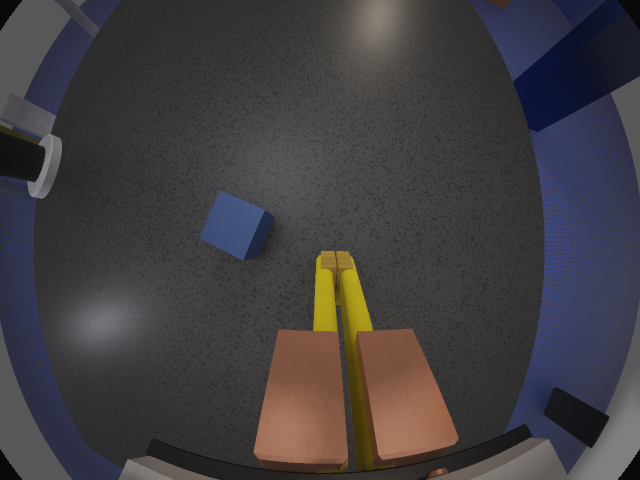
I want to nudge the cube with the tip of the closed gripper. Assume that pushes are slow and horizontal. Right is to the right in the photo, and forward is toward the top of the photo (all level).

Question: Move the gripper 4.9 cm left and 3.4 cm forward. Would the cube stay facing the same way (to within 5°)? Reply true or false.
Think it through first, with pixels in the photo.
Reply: The push goes from (334, 269) to (256, 215).
In the photo, it goes mostly left.
The center of mass is at (239, 226).
The push's line passes above the center of mass.
Pushing left, above the center of mass, turns it counterclockwise.
Answer: false
